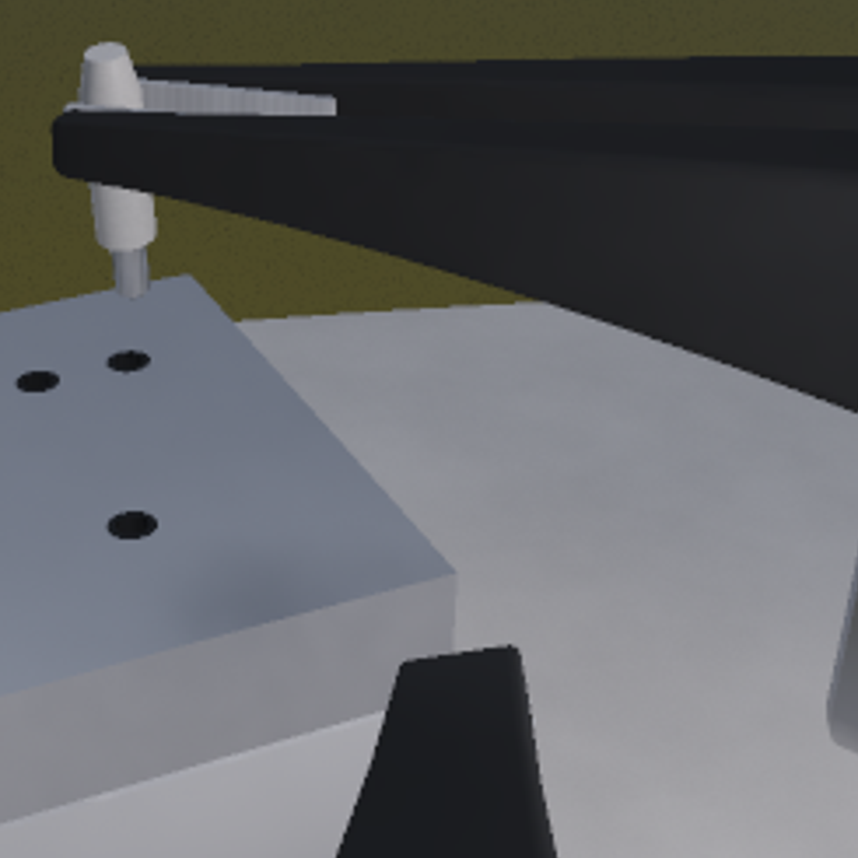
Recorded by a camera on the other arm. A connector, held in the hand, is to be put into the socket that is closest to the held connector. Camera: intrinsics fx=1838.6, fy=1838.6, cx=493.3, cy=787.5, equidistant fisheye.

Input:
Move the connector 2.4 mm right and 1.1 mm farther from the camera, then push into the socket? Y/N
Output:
No. That move goes the wrong way. Tilt the connector's tail end 4 degrees right and 9 degrees farther from the camera, pivoting on its bottom. Shift the connector 2.4 mm left and 1.1 mm farther from the camera. Then push it straight in.
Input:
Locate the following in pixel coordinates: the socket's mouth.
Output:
[132, 525]
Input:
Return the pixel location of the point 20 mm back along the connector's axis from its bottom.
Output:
[120, 185]
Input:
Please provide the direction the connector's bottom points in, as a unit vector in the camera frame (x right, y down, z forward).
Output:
[-0.02, 0.63, 0.77]
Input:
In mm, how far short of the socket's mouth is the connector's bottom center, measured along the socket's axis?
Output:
45.0 mm
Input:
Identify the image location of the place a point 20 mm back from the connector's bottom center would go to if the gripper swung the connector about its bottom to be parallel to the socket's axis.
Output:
[128, 175]
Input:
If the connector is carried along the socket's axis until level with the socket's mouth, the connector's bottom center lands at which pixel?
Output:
[146, 527]
